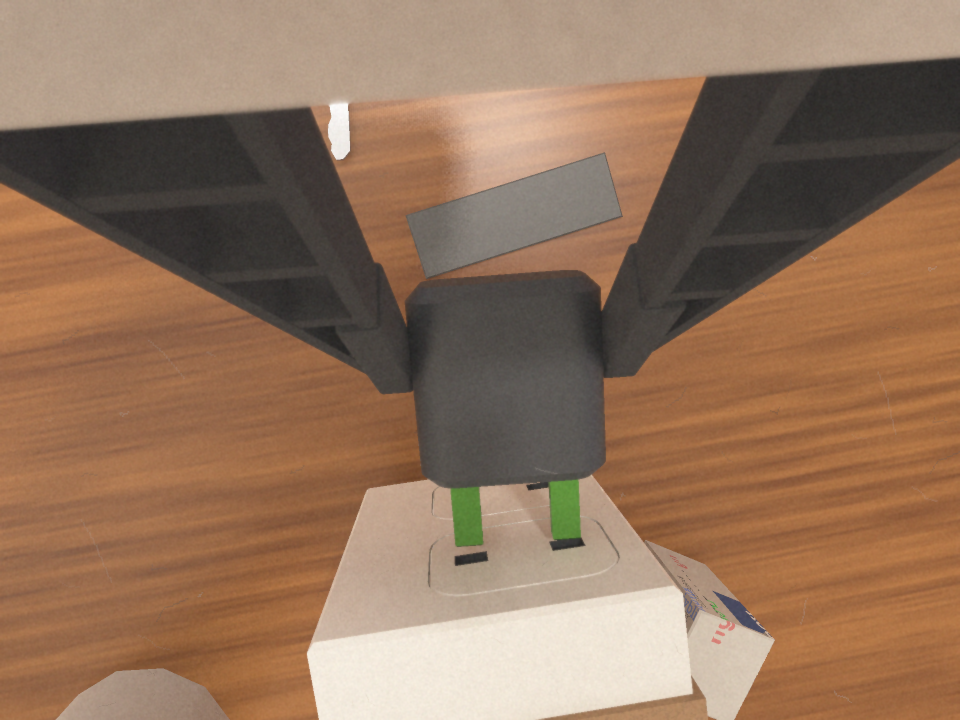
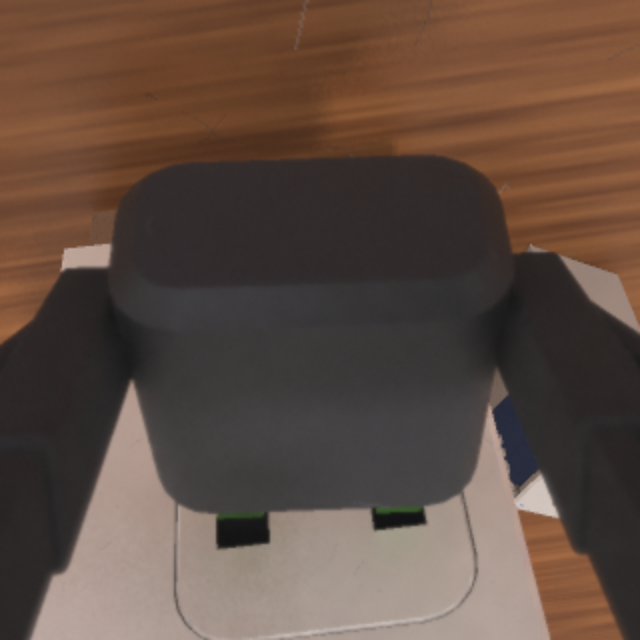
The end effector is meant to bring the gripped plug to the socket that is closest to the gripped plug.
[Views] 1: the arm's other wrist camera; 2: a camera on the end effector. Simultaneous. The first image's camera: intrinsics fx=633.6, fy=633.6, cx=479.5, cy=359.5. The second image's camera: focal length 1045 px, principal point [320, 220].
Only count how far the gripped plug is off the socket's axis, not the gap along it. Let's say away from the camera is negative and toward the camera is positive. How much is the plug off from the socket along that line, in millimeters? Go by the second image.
-1.4 mm
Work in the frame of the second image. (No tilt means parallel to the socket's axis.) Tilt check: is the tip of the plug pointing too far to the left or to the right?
left
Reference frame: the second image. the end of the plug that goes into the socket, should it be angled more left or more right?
right
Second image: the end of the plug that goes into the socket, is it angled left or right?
left
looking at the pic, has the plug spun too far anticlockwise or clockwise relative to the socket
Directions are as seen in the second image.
clockwise
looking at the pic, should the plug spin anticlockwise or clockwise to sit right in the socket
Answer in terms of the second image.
anticlockwise
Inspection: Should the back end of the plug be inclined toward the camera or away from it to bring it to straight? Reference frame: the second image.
The back end should be inclined 5° away from the camera.
